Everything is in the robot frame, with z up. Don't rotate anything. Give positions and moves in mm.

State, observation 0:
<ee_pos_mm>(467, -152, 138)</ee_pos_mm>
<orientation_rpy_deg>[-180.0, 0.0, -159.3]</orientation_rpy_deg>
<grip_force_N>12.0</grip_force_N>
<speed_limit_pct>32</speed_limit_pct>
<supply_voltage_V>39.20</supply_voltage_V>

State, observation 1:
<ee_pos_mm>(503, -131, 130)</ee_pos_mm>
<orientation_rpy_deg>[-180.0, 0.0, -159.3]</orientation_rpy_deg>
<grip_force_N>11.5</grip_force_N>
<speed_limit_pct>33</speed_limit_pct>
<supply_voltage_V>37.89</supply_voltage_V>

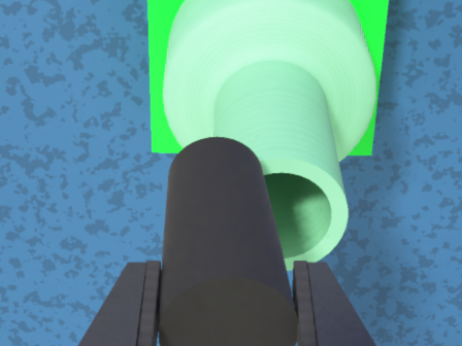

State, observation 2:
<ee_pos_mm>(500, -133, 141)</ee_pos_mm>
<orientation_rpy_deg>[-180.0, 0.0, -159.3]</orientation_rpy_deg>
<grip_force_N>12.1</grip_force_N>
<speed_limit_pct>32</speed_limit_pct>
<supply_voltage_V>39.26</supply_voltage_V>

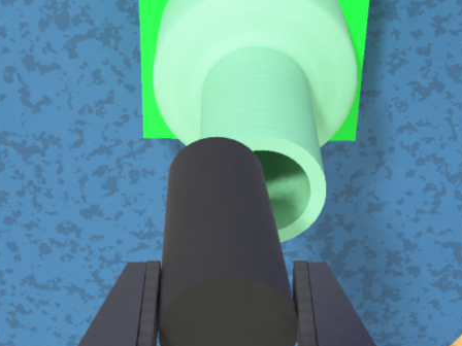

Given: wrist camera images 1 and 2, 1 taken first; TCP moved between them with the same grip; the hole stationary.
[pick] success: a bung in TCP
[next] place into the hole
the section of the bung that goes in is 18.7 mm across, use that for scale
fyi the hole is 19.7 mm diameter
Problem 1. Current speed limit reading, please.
32%
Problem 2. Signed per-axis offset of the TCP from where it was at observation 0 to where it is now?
(33, 19, 3)
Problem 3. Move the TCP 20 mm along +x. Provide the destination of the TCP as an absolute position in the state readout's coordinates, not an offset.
(520, -133, 141)
